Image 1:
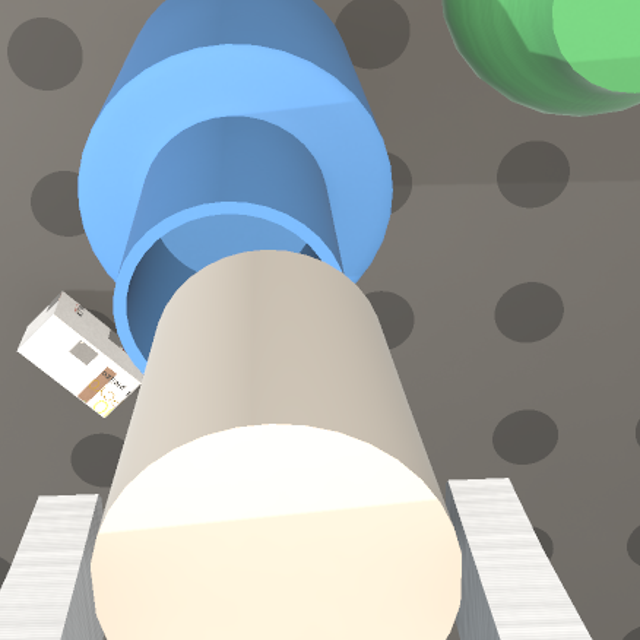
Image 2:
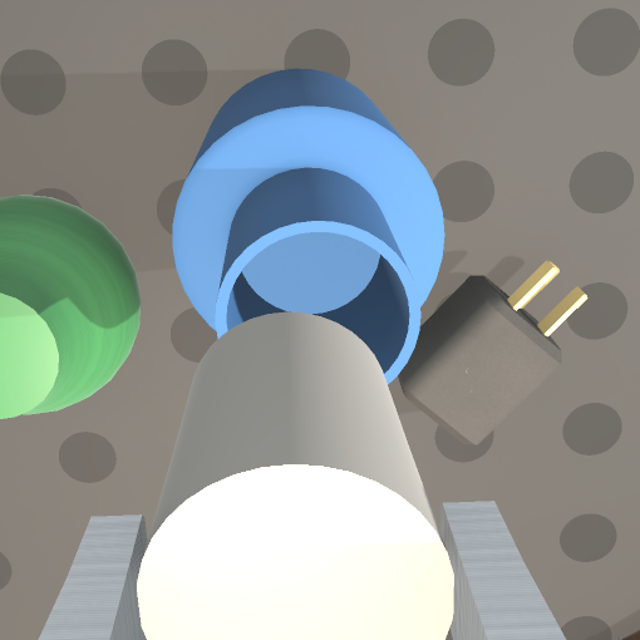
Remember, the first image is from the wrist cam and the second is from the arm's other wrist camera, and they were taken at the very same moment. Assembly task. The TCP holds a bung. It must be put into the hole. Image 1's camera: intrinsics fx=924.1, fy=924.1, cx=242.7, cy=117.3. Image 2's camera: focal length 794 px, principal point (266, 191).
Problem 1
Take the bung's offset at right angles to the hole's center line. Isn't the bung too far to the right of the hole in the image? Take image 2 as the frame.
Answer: No
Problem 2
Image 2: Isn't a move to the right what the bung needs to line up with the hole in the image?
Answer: Yes
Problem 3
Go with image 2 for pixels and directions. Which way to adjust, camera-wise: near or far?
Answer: Near.
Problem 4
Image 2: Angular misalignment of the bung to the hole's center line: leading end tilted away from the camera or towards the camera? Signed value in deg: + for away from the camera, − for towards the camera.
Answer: -2
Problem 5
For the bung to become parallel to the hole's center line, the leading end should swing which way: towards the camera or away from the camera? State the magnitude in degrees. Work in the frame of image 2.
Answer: 2 degrees away
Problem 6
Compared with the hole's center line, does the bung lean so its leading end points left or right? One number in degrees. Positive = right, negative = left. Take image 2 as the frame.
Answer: 0
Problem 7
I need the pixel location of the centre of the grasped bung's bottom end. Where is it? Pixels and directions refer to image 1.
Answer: (268, 355)
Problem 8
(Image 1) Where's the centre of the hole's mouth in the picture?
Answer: (230, 309)
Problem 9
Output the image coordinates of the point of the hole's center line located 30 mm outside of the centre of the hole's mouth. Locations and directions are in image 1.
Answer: (225, 444)
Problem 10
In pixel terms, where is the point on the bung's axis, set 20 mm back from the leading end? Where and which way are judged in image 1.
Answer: (272, 458)
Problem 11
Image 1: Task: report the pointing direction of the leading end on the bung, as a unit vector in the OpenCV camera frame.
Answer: [0.01, -0.29, 0.96]
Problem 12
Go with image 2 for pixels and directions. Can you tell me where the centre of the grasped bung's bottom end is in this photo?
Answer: (288, 402)
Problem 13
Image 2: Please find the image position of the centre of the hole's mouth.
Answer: (317, 319)
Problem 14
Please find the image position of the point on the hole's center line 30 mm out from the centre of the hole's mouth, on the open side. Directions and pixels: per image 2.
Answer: (329, 413)
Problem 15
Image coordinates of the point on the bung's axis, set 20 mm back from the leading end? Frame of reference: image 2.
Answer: (292, 491)
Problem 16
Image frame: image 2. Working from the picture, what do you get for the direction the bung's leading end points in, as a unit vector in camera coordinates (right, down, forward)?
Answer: [0.01, -0.29, 0.96]
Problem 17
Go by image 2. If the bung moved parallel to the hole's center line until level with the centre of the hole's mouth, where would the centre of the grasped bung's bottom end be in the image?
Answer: (287, 344)
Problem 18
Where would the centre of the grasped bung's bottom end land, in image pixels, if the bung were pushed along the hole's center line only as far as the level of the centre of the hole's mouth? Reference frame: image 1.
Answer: (266, 281)
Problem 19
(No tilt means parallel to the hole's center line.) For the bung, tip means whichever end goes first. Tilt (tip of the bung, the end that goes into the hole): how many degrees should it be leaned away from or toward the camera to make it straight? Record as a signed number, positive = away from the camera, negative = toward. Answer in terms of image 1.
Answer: -2°
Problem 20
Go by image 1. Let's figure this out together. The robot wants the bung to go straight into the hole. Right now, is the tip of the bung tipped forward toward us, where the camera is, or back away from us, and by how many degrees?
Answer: Back away from us, 2 degrees.
